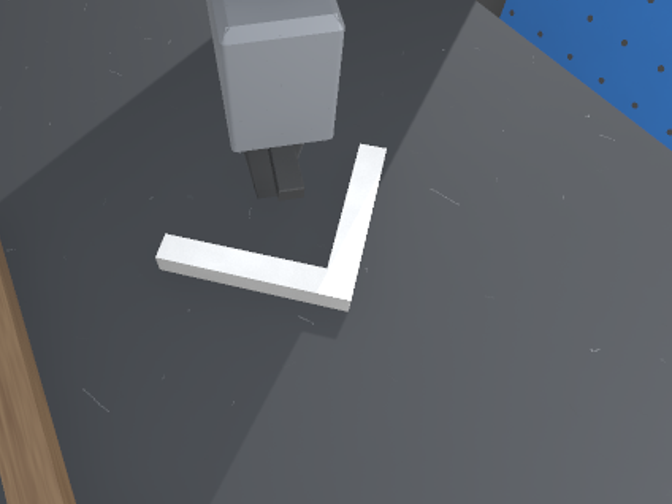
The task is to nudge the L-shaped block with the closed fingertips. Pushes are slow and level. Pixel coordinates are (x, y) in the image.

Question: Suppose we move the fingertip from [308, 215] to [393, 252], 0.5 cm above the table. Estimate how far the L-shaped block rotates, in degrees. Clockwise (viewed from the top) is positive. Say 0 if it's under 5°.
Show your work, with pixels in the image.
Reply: In the image, it goes mostly right.
The center of mass is at [303, 243].
The push's line passes above the center of mass.
Pushing right, above the center of mass, turns it clockwise.
Answer: 22
